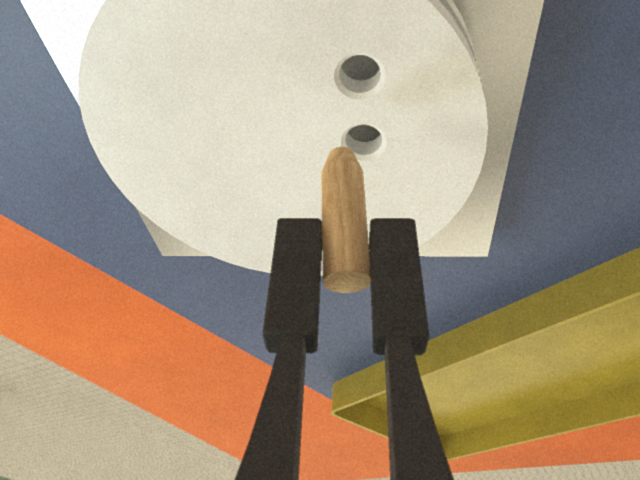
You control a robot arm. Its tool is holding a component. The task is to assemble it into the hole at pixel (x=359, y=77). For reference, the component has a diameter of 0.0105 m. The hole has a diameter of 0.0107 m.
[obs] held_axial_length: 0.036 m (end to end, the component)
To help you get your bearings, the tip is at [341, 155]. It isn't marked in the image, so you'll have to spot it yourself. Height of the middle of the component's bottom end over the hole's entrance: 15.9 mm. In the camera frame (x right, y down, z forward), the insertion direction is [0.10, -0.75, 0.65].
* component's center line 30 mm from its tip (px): [345, 257]
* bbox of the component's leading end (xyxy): [328, 146, 353, 163]
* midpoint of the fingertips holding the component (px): [345, 229]
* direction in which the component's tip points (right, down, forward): [-0.01, -0.85, 0.53]
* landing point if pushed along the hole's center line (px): [345, 118]

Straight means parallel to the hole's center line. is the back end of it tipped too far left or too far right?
right

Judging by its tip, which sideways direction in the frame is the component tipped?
Left

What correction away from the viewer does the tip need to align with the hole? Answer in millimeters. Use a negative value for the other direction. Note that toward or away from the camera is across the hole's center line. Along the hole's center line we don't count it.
-12.8

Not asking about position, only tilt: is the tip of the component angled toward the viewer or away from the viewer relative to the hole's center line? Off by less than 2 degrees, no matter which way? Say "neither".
toward

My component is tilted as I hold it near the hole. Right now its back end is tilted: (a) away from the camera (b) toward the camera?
a
